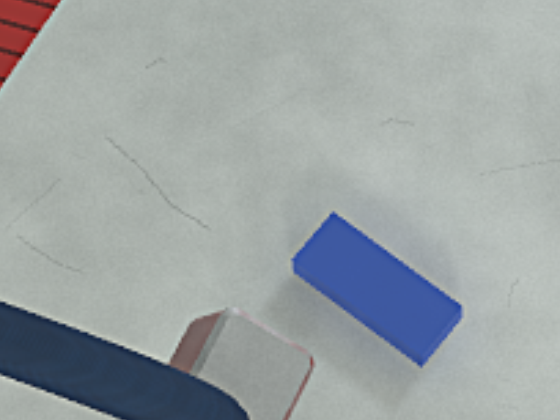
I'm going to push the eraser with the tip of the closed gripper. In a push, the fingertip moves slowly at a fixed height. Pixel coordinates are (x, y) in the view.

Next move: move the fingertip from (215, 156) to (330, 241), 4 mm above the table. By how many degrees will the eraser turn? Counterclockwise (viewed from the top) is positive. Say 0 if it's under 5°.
0
